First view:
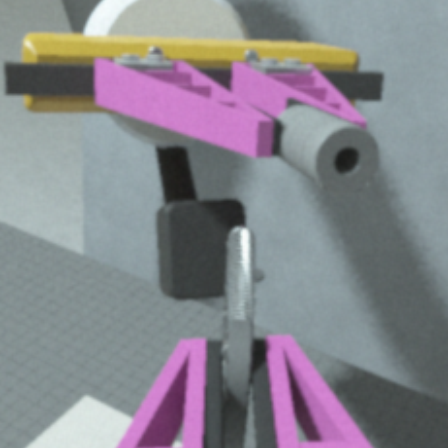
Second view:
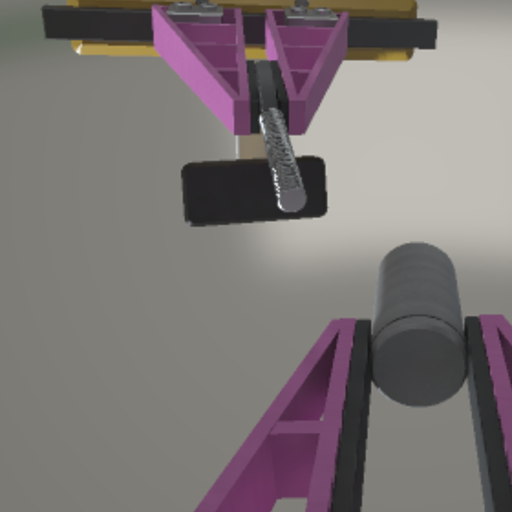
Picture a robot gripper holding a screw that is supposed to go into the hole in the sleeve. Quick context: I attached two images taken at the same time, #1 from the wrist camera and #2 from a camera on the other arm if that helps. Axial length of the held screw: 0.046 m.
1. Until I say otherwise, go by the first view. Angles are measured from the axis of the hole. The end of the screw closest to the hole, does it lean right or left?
It leans right.
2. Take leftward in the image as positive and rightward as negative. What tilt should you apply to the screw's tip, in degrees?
16°
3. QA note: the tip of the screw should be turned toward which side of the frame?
Left
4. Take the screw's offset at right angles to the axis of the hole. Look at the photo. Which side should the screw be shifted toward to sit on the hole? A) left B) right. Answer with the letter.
B
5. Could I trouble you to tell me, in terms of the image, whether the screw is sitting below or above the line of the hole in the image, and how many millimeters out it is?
Below, 12.7 mm
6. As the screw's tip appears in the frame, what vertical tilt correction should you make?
Tip tilted down
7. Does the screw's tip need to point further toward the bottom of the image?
Yes
